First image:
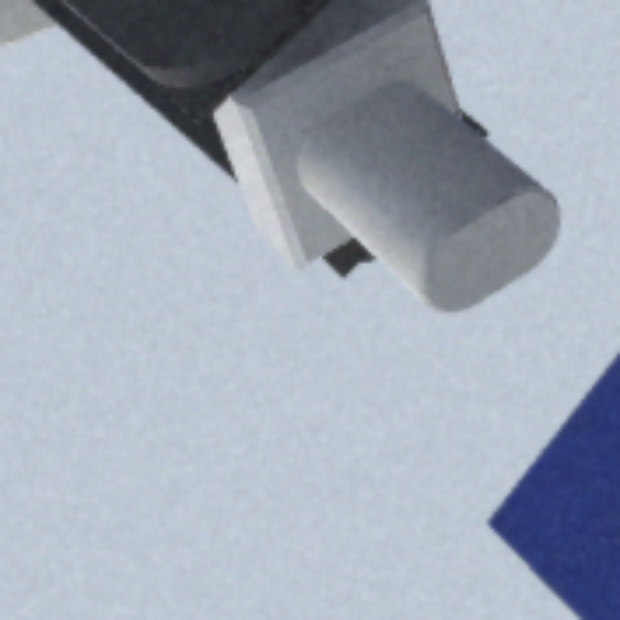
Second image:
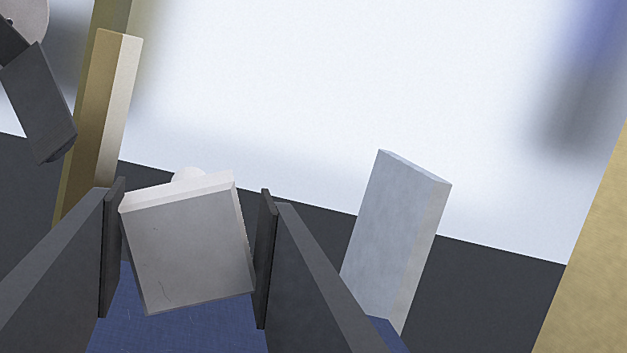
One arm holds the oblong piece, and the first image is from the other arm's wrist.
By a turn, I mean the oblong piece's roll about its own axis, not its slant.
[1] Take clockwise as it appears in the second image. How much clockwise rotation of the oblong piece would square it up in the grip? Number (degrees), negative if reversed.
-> 18.1
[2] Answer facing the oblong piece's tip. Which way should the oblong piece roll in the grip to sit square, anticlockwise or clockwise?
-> Anticlockwise
